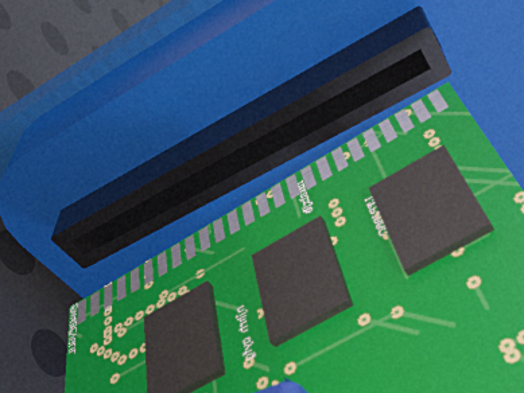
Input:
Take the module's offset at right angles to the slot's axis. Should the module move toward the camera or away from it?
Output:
away
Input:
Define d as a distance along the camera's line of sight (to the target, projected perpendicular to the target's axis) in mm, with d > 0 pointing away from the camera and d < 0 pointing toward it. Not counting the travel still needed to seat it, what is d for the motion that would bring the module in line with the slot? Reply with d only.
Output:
1.2
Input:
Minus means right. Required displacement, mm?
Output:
1.8 mm
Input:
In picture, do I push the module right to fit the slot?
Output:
No
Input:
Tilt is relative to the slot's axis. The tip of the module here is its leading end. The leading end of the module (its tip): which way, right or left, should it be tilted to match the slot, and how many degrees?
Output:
Right, 9°
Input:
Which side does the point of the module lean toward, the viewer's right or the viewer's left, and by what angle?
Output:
The viewer's left, 9°
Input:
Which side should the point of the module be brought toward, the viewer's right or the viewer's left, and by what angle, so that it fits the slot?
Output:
The viewer's right, 9°
